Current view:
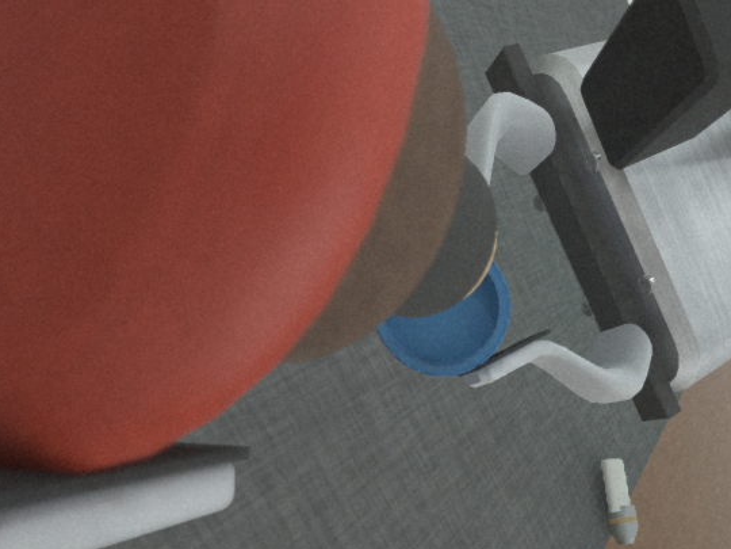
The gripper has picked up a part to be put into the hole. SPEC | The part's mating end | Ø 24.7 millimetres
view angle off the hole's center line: 2°

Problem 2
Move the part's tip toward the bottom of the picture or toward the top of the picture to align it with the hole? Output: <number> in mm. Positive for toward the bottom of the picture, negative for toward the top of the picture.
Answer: +11.7

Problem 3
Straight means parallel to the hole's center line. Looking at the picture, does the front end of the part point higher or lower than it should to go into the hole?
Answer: lower

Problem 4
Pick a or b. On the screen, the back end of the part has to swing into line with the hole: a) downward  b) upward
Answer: a
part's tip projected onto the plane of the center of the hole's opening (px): (437, 252)

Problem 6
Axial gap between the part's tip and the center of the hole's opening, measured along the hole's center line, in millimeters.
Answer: Unclear when looking along the axis: roughly 17 to 30 mm. A side view would help.

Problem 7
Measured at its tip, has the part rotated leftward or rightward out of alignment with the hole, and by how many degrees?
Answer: Rightward, 21°

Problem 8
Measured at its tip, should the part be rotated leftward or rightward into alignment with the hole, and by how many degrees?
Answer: Leftward, 21°
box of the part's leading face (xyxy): [372, 169, 495, 307]
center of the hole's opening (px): (440, 308)
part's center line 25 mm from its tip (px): (353, 199)

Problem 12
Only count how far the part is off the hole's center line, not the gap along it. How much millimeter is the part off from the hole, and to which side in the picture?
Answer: 0.6 mm to the left

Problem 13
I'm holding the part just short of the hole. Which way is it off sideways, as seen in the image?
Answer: Left.
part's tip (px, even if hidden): (431, 239)
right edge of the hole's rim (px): (499, 308)
